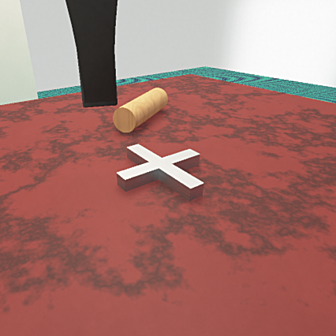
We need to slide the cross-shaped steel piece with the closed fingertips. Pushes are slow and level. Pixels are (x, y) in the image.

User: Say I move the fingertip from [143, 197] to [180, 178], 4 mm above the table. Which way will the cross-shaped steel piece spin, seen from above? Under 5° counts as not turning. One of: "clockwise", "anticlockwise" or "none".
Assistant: anticlockwise
